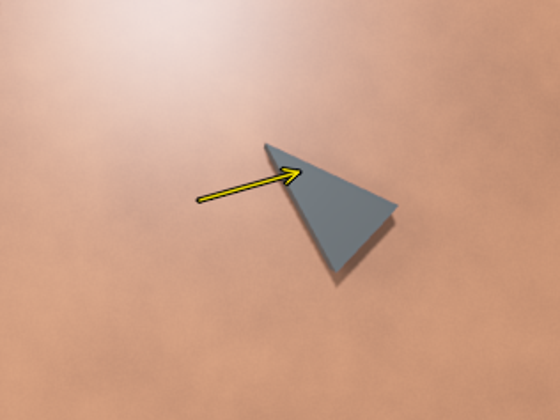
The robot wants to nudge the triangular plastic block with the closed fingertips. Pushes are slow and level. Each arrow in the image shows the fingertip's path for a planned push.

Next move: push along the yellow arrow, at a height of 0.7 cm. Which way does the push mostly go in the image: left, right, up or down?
right

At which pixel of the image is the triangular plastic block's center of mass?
(330, 207)

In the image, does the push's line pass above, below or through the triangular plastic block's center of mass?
Above it

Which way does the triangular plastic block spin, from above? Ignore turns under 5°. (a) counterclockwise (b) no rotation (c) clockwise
c
